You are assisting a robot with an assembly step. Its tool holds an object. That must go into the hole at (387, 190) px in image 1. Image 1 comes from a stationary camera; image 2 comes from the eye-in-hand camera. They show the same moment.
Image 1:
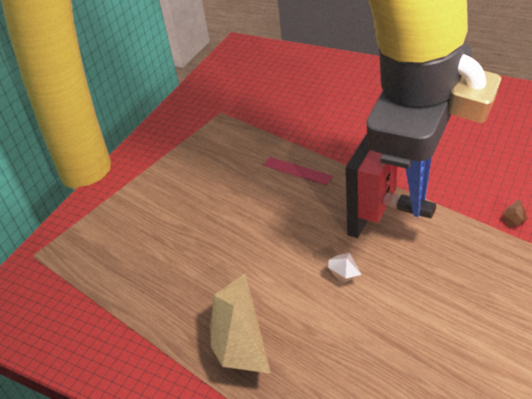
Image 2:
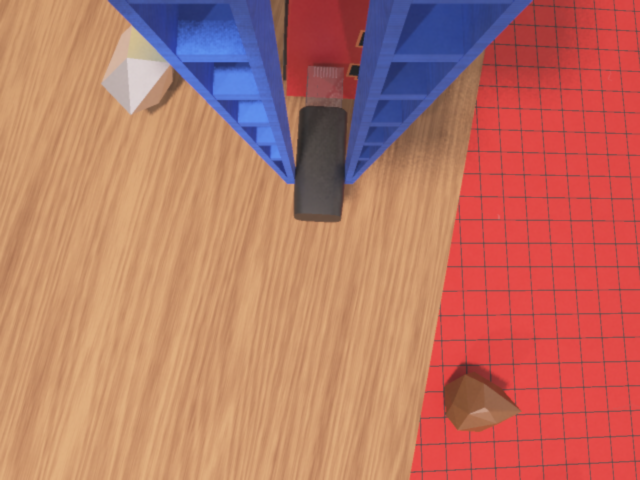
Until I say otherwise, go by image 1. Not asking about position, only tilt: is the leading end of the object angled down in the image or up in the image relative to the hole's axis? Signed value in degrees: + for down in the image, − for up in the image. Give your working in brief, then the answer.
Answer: Leading end at (385, 198)
30 mm back along its center line: (414, 205)
If it were straight, that would be at (414, 205)
The difference has a component of 0.2 px down in the image
At about 1.03 px/mm, that's 0.2 / 1.03 = 0.2 mm
Its rear end leans asin(0.2 / 30) = 0° that way
Answer: 0
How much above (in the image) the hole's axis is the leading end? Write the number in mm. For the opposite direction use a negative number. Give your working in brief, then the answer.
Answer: Leading end at (385, 198), hole at (387, 190)
Gap along the axis ≈ 2.4 mm
Pushed straight in, it lands at (382, 197)
Its miss has a component of 8.4 px down in the image
Scale that way ≈ 1.0 px/mm
Offset = 8.4 / 1.0 = 8.4 mm
Answer: -8.4
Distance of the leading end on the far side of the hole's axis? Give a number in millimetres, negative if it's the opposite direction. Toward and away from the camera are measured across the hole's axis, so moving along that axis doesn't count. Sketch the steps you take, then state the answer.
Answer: Image 1: leading end at (385, 198), hole at (387, 190)
Image 2: leading end at (325, 71), hole at (367, 71)
Let g be the gap along the axis, d the offset away from image 1's camera, and s the offset downward in image 1
s ≈ 8.5 mm
In image 1 it looks -0.6 mm out along the axis: 0.97 g + 0.23 d = -0.6
In image 2 it looks -13.8 mm across the axis (right is positive): 0.55 d - 0.84 s = -13.8
Solving: g = 2.3 mm, d = -12.1 mm
Answer: -12.1
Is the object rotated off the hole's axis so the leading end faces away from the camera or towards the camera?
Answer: away
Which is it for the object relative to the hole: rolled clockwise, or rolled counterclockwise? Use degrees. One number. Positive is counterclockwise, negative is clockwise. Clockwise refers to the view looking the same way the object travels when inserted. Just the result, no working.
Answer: 6
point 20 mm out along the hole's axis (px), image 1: (407, 194)
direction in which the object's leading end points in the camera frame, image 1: [-0.85, -0.25, 0.46]
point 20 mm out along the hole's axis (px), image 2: (368, 127)
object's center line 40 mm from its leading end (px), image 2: (319, 188)
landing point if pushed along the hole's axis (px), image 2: (325, 64)
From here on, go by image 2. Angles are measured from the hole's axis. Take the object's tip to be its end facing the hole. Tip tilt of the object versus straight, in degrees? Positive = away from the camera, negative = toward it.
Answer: +3°
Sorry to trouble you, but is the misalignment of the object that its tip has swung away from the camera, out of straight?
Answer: Yes
